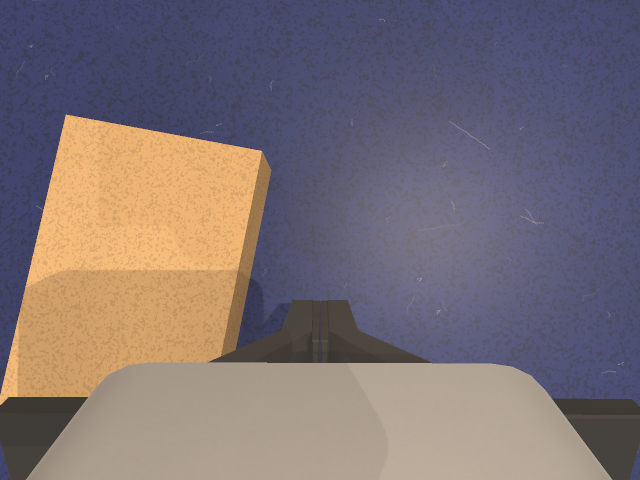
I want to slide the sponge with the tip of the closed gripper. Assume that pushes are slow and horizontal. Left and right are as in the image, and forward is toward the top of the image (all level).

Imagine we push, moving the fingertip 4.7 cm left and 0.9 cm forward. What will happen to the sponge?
It slides along with almost no turn.

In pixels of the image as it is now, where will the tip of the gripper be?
[181, 290]
